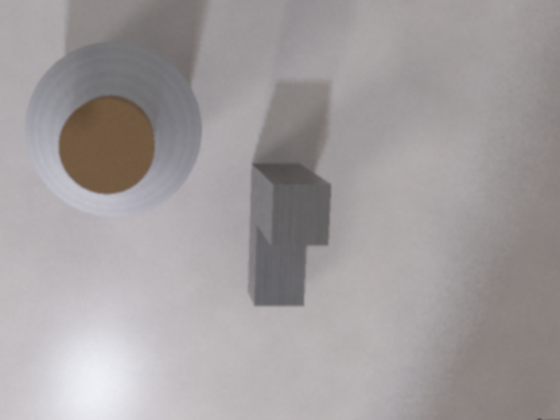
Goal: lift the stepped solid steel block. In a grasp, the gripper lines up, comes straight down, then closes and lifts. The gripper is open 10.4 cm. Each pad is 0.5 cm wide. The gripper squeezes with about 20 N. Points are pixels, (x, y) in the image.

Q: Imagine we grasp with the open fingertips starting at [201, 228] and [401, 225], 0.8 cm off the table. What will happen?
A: It's held firmly, and lifts cleanly.
